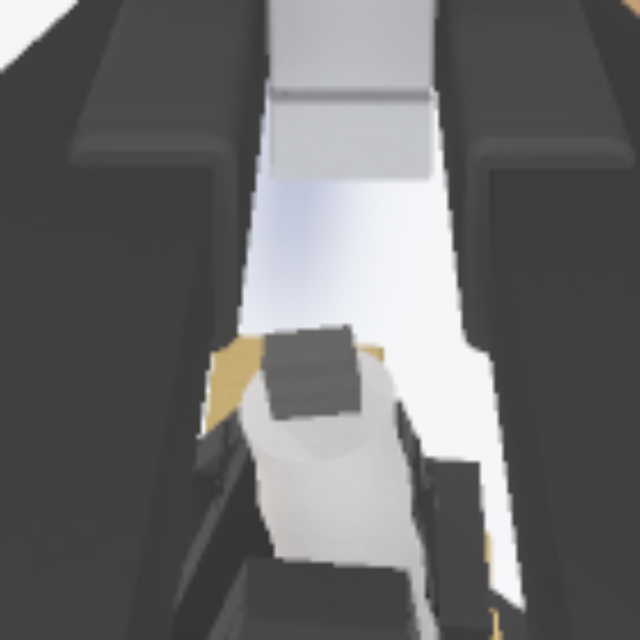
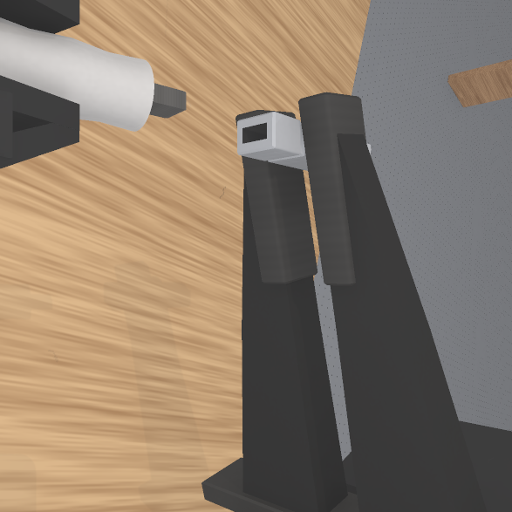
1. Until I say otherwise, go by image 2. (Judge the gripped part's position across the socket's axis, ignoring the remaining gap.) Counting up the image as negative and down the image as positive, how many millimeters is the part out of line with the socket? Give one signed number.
-1 mm
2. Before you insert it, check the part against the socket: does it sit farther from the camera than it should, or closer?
Closer
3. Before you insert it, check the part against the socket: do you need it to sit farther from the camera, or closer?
Farther
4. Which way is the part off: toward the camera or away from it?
Toward the camera, 3 mm.
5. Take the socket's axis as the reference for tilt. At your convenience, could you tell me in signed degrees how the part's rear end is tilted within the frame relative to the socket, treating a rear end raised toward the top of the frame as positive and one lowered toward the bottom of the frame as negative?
-2°
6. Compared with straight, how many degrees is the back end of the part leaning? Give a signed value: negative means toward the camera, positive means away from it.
+8°
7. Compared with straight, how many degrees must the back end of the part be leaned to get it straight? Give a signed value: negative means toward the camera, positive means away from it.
-8°
